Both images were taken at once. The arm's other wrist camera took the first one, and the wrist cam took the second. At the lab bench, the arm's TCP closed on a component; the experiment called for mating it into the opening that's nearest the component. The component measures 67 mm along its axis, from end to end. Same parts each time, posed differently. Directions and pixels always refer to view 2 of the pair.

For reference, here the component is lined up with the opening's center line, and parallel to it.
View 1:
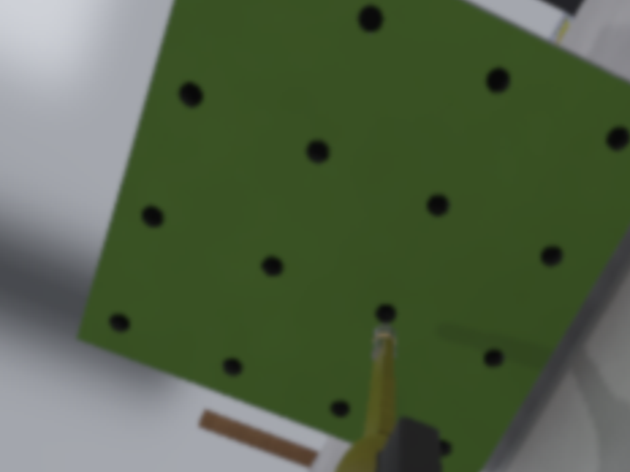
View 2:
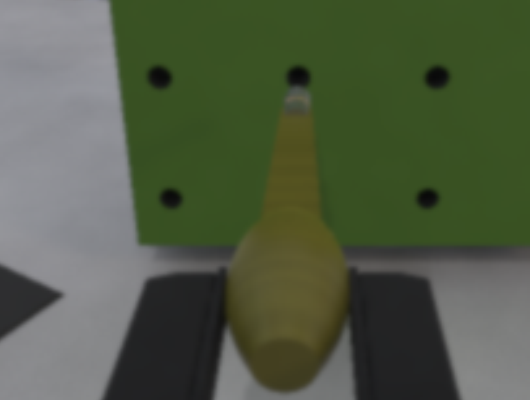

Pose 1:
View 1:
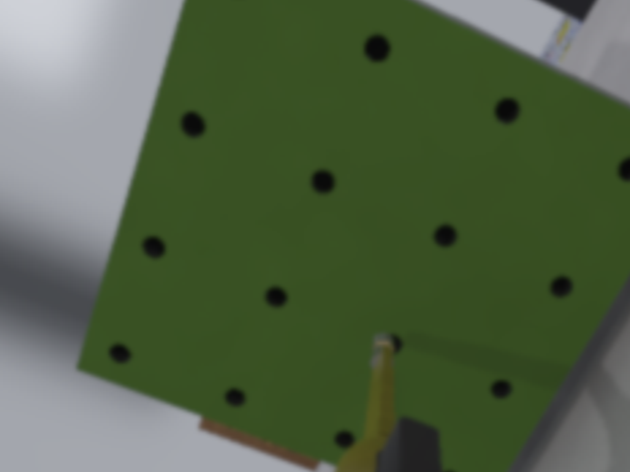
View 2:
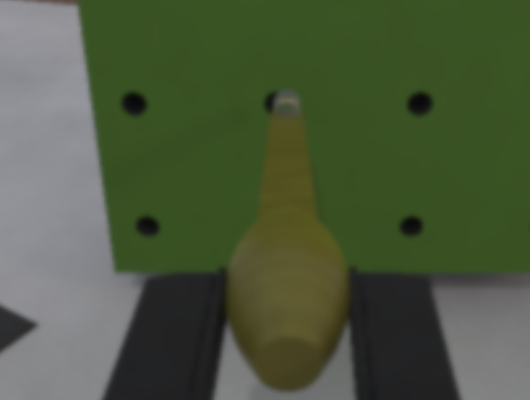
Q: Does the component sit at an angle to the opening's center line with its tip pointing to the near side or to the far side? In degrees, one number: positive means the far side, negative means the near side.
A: 1

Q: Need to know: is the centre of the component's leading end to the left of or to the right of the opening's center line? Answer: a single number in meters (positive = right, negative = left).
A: 0.0018

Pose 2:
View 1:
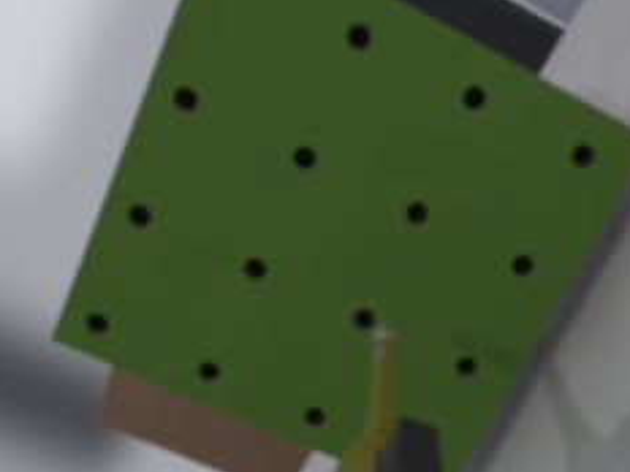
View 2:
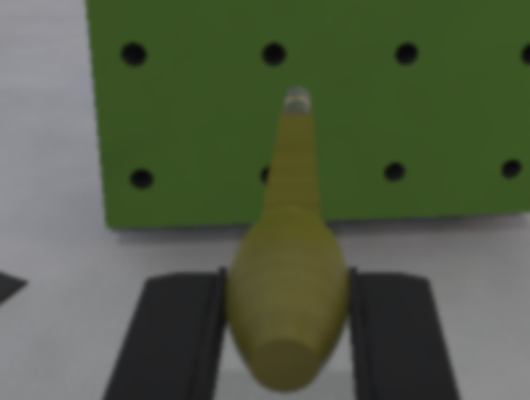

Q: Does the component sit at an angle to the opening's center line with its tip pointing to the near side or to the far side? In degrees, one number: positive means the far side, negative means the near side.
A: 2

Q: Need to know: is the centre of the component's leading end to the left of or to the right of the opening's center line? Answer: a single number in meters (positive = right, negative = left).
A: 0.0018

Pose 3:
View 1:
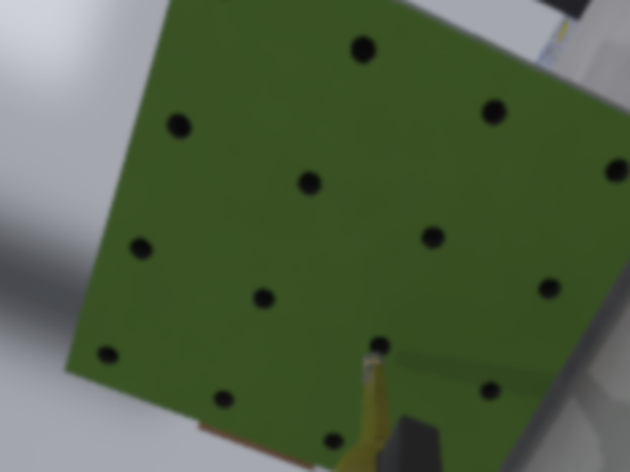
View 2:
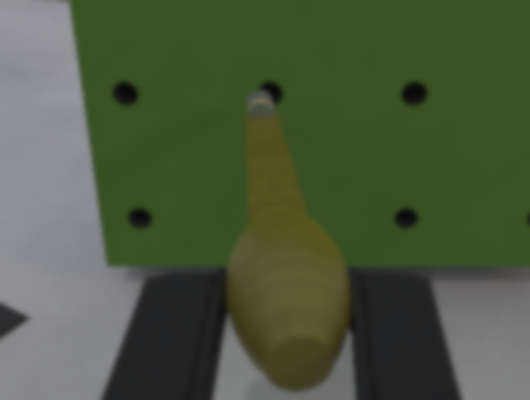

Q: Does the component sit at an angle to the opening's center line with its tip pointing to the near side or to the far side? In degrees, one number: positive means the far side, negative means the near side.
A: 2

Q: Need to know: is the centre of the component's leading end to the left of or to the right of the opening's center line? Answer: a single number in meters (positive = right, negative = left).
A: -0.0017
